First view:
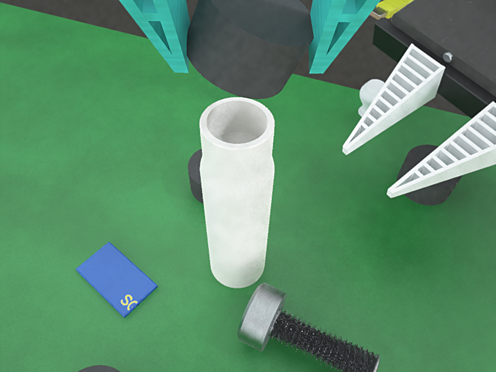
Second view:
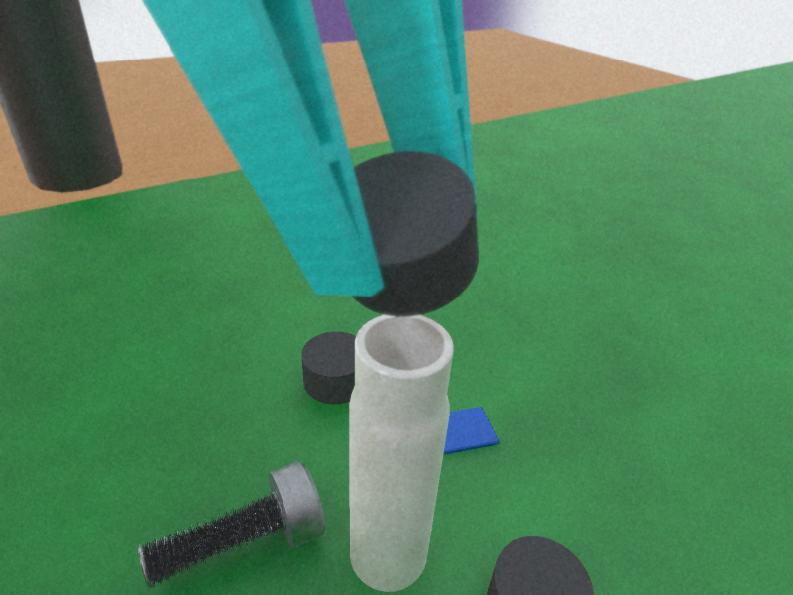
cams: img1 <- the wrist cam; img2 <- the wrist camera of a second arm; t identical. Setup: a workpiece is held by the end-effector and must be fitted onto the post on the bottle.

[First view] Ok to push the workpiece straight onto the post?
Not yet. Swing the workpiece's top 22 degrees left, pivoting on its leading end. Then slide it straight on.

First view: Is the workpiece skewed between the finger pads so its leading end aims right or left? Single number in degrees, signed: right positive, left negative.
-23
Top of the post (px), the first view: (237, 121)
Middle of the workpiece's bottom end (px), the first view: (236, 60)
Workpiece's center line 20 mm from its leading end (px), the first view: (262, 5)
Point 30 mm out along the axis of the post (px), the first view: (236, 51)
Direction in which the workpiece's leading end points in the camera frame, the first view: [-0.39, 0.57, 0.73]
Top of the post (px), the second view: (404, 341)
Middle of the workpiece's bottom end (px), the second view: (409, 260)
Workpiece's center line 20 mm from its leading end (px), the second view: (396, 203)
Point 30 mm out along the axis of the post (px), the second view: (411, 249)
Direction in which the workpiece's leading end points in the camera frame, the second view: [0.16, 0.57, 0.80]
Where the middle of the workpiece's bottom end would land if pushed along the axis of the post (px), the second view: (403, 341)
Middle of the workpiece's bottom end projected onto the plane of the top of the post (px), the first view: (236, 121)
